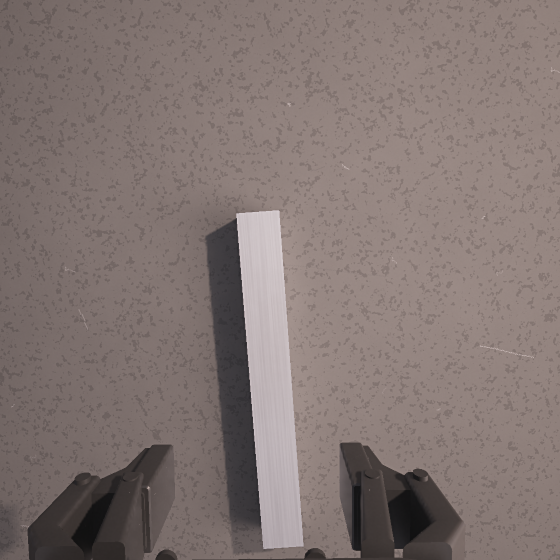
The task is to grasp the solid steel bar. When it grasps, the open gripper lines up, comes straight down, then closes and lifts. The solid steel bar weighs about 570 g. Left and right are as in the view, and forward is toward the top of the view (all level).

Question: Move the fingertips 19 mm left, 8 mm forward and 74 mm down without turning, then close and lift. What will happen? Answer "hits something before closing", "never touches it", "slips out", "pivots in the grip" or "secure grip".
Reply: hits something before closing
